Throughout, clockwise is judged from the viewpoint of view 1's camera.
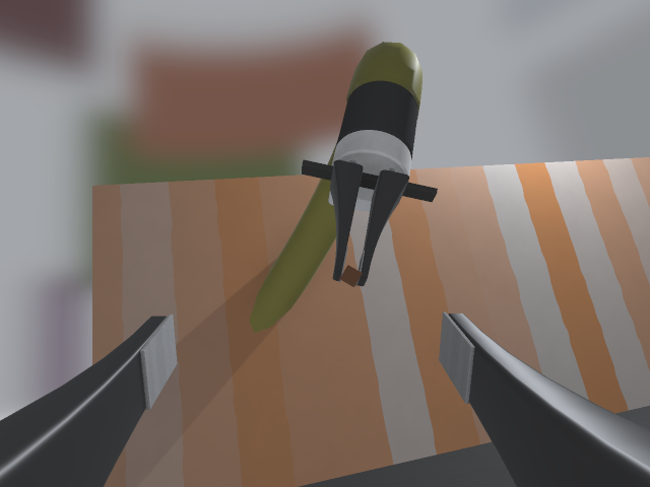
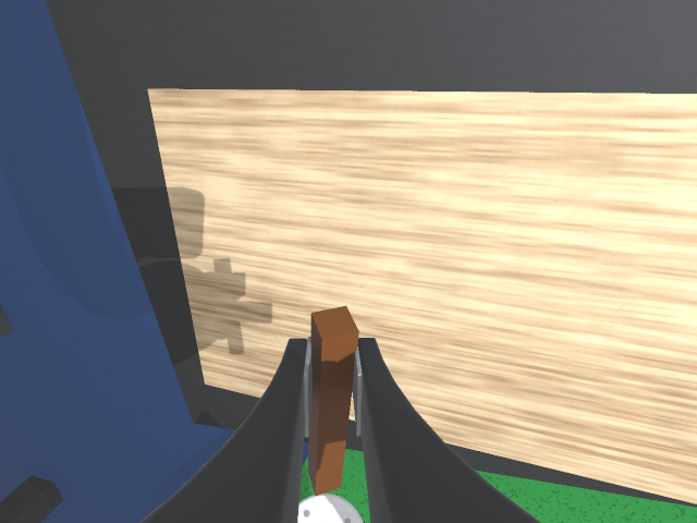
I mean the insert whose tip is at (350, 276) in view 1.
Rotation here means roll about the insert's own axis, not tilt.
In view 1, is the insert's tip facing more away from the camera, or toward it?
toward
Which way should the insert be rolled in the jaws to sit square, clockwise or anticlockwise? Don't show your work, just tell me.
anticlockwise
